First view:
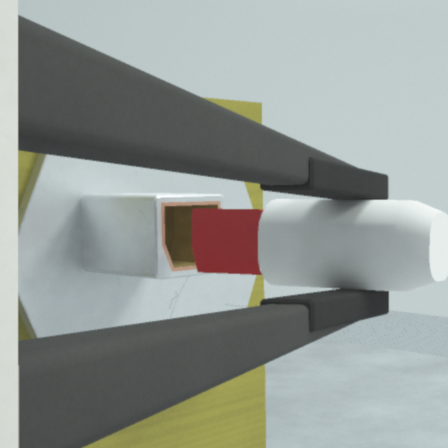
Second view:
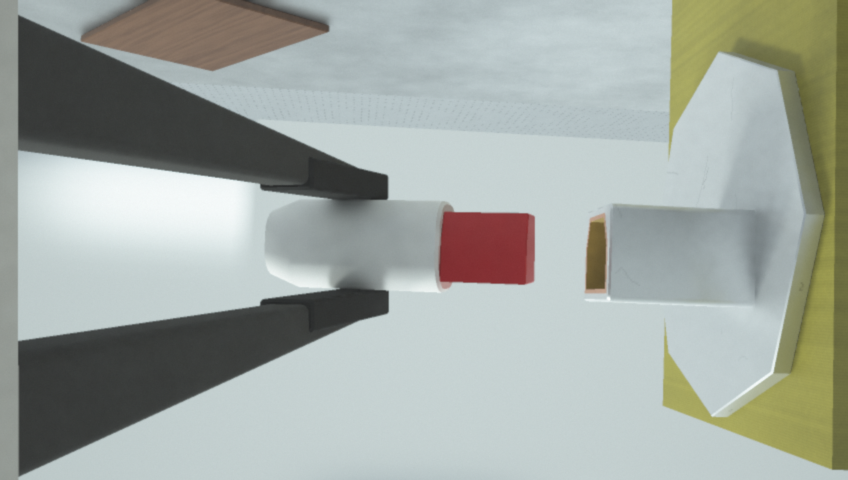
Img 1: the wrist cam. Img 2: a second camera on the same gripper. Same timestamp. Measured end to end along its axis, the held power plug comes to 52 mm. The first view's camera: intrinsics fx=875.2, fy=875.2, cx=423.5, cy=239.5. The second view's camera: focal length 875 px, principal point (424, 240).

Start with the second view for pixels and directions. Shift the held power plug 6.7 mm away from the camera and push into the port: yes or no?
No. Tilt the held power plug's rear end 16 degrees towards the camera, pivoting on its leading end. Roll it 3 degrees counterclockwise, as seen from its rear end. Then make that move, and push it straight in.
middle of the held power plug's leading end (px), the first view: (211, 240)
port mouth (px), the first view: (192, 235)
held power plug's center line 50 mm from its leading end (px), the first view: (431, 246)
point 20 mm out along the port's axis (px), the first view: (252, 239)
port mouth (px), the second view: (596, 254)
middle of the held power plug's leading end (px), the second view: (531, 248)
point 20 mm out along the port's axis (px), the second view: (497, 249)
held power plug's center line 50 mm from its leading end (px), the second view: (286, 242)
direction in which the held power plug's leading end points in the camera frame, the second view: [0.97, 0.02, -0.23]
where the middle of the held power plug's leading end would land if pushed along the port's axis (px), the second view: (605, 252)
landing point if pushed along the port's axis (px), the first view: (168, 237)
